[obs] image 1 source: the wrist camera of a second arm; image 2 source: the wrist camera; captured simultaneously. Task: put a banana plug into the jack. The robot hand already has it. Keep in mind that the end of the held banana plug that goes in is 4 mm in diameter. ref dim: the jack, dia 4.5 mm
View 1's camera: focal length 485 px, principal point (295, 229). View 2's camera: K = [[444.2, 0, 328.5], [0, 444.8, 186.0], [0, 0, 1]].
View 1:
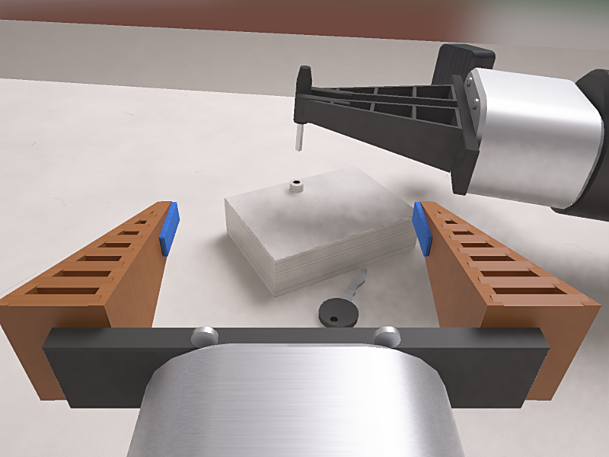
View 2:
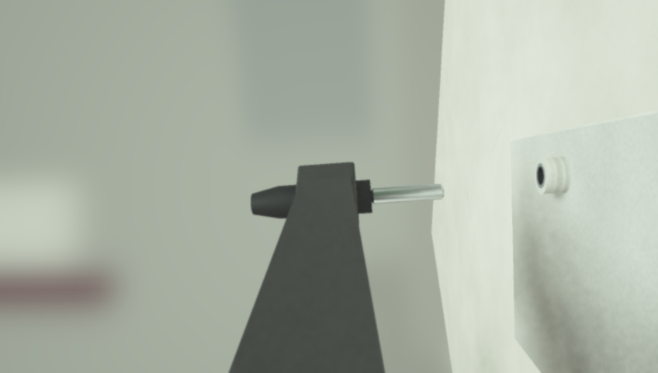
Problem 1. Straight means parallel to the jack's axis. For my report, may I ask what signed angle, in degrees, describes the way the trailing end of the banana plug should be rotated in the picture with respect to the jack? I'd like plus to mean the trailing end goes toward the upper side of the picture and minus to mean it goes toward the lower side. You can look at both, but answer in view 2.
+2°
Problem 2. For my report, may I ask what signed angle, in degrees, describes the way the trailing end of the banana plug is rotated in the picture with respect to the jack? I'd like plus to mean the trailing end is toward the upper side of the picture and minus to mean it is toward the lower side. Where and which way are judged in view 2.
-2°
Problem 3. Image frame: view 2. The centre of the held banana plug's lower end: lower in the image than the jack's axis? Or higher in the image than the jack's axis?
Lower
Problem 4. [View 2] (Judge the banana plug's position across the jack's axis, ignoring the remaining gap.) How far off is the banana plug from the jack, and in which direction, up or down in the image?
3 mm down
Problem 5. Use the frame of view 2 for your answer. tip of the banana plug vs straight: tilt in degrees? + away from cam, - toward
+3°
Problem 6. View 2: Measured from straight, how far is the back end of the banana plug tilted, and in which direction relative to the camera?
3°, toward the camera
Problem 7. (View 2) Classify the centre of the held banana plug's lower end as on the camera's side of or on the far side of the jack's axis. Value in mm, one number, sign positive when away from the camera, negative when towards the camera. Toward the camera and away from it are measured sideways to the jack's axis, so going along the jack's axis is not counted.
1
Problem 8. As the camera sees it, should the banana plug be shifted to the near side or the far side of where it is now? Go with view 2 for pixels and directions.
the near side
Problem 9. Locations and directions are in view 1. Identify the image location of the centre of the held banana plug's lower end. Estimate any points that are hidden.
(298, 150)
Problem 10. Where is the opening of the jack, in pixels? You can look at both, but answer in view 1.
(296, 182)
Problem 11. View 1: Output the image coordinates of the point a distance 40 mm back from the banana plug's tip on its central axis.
(304, 82)
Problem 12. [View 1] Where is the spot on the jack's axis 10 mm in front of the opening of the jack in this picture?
(297, 167)
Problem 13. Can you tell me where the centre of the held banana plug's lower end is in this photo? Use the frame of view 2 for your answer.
(443, 191)
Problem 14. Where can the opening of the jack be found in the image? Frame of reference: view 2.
(540, 175)
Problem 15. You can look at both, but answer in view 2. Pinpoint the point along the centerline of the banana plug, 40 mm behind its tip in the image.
(285, 201)
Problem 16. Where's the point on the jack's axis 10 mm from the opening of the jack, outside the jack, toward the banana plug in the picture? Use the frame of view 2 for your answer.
(497, 177)
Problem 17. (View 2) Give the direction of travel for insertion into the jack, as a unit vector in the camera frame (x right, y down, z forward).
[0.99, -0.03, -0.12]
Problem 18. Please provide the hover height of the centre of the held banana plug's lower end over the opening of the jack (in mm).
23 mm
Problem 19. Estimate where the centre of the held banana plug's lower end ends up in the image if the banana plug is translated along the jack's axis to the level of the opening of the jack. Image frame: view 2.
(539, 188)
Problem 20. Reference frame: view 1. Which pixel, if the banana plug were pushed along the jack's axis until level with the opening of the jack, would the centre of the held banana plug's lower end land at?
(297, 184)
